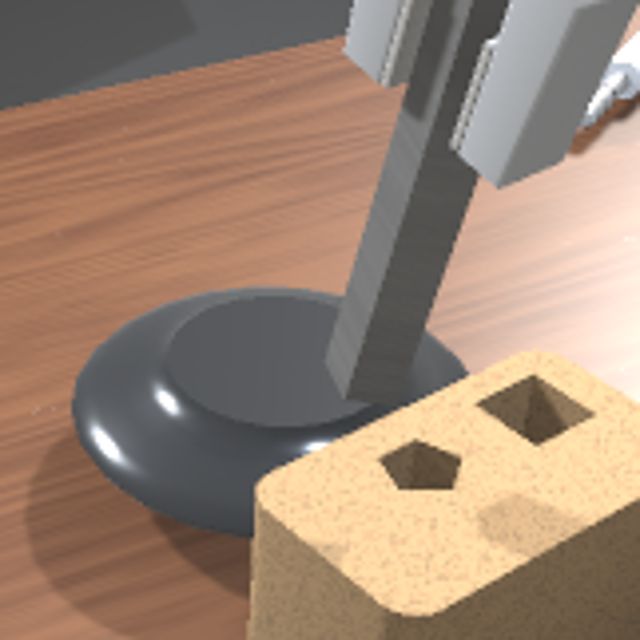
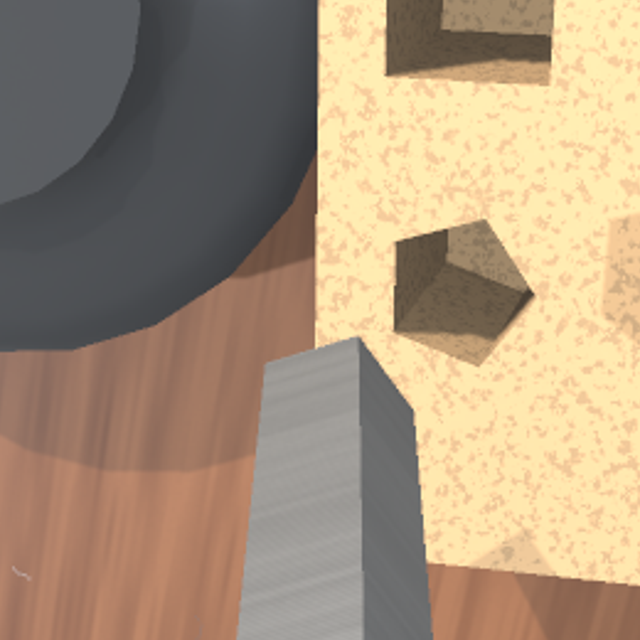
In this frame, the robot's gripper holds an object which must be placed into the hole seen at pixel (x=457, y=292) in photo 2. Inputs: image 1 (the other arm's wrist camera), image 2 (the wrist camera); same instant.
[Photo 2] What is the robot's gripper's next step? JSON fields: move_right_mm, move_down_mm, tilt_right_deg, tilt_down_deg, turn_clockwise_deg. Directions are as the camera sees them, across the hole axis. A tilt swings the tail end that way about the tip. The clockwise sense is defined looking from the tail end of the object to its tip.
{"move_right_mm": 8.3, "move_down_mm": -7.0, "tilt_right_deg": -14, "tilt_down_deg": -1, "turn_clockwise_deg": 0}
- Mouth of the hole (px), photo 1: (421, 466)
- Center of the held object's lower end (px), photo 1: (367, 375)
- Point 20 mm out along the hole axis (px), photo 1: (433, 374)
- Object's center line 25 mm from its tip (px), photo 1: (402, 270)
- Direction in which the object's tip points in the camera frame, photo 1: [-0.14, 0.64, 0.76]
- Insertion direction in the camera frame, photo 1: [-0.01, 0.78, 0.62]
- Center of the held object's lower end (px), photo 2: (331, 410)
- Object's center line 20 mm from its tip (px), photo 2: (330, 490)
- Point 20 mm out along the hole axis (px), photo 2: (416, 351)
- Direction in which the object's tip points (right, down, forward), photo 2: [0.02, -0.45, 0.89]
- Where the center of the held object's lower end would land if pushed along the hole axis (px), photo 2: (374, 354)
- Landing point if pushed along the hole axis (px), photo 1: (359, 457)
